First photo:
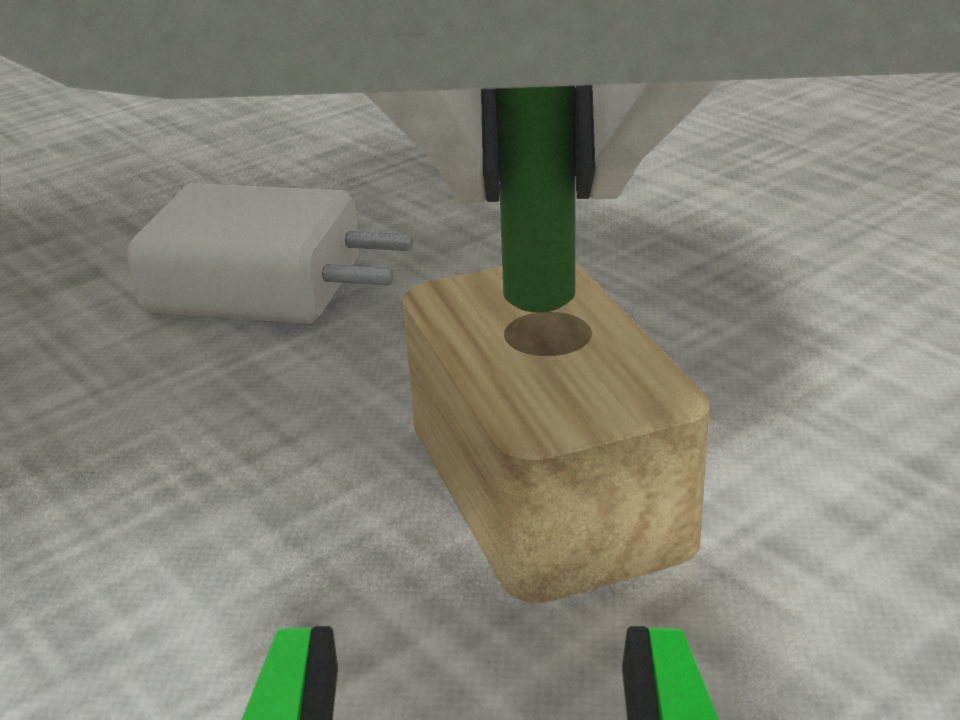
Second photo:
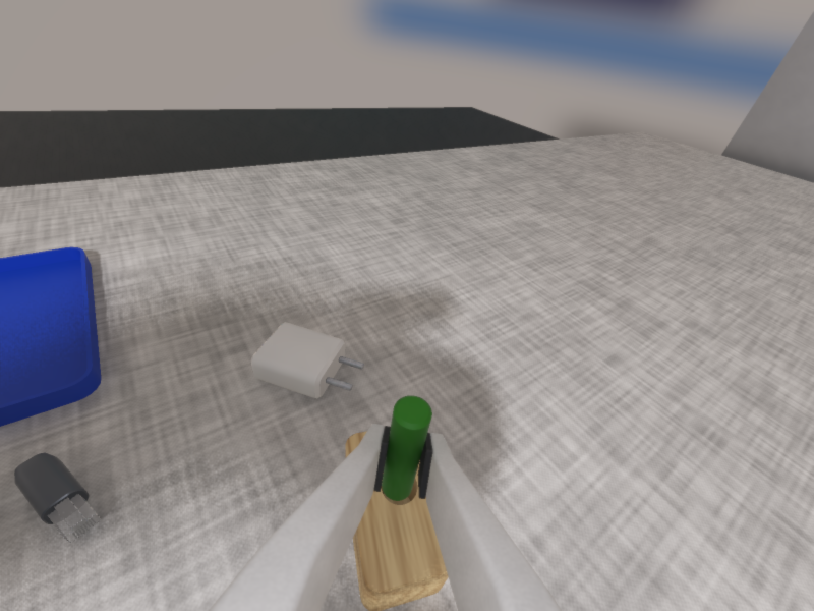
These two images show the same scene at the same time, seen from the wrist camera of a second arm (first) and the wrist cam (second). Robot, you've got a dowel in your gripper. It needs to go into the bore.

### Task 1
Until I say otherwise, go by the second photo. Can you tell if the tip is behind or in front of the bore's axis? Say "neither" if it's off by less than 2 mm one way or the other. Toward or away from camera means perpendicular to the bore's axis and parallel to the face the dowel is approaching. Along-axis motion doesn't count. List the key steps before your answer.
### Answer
The second photo: tip at (396, 486), bore at (399, 485)
The first photo: tip at (539, 298), bore at (547, 333)
Let g be the gap along the axis, d the offset away from the second photo's camera, and s the offset to the right in the second photo
s ≈ -1.1 mm
In the second photo it looks -0.4 mm out along the axis: 0.42 g + 0.91 d + 0.01 s = -0.4
In the first photo it looks 6.3 mm out along the axis: 0.86 g + 0.5 d - 0.04 s = 6.3
Solving: g = 10.3 mm, d = -5.2 mm
Answer: in front
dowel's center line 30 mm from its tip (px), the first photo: (536, 141)
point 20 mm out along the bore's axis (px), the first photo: (546, 237)
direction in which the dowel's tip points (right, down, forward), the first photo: [0.04, 0.85, 0.52]
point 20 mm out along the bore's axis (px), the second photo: (404, 463)
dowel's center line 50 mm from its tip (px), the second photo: (411, 419)
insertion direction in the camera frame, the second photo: [-0.12, 0.77, 0.63]
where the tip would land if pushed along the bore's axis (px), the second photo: (394, 496)
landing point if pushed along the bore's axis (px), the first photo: (540, 347)
